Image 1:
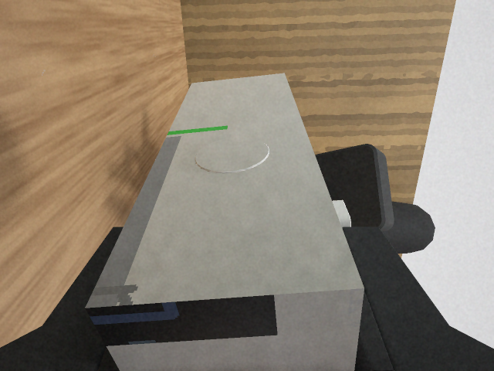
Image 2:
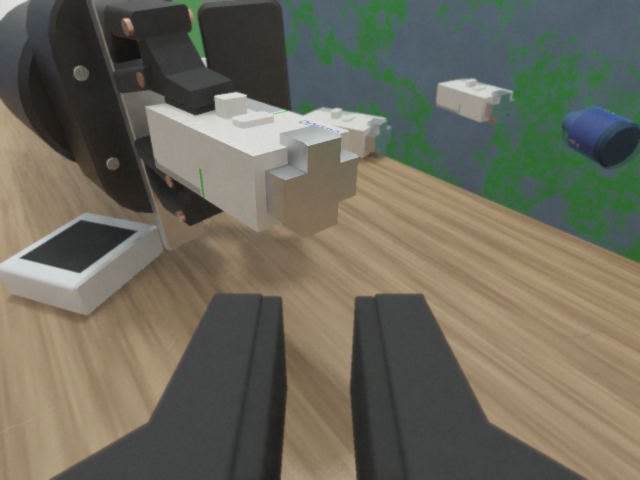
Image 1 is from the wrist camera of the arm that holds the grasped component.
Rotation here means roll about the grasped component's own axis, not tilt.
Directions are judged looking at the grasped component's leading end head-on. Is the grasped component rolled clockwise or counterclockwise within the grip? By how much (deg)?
clockwise, 6 deg
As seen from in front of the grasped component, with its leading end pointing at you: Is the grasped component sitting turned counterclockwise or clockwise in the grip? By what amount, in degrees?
clockwise, 6 deg
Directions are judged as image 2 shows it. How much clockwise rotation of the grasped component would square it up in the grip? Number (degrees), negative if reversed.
-6
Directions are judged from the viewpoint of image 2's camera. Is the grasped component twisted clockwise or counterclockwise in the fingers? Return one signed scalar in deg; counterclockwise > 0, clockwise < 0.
-6
